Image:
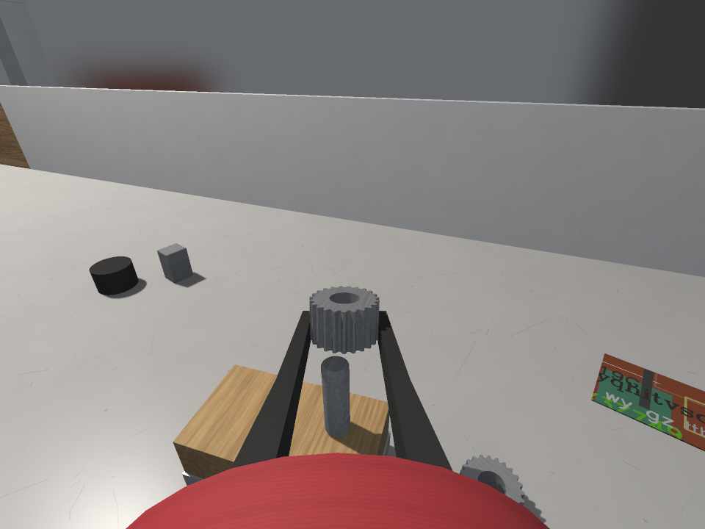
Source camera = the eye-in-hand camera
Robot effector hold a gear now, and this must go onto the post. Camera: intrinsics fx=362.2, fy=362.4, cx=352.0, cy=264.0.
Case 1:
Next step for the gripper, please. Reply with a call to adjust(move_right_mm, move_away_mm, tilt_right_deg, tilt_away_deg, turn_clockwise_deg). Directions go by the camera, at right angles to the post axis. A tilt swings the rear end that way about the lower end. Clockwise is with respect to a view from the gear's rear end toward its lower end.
adjust(-4.5, -5.8, -2, -13, 0)

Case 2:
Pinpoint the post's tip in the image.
(334, 363)

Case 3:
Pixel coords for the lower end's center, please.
(344, 336)

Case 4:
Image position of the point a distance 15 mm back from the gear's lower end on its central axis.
(344, 304)

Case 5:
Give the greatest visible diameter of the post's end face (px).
22 px

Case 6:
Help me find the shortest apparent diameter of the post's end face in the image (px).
16 px

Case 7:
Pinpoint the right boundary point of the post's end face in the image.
(345, 363)

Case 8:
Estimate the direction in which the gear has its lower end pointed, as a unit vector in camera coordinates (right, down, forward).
[-0.01, 0.96, 0.29]

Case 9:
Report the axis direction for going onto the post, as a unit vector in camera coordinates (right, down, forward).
[0.01, 0.87, 0.50]

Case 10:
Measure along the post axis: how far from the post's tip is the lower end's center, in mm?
10.1 mm

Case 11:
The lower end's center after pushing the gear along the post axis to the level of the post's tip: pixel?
(344, 353)

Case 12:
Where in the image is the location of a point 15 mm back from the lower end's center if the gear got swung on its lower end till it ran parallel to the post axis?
(343, 308)
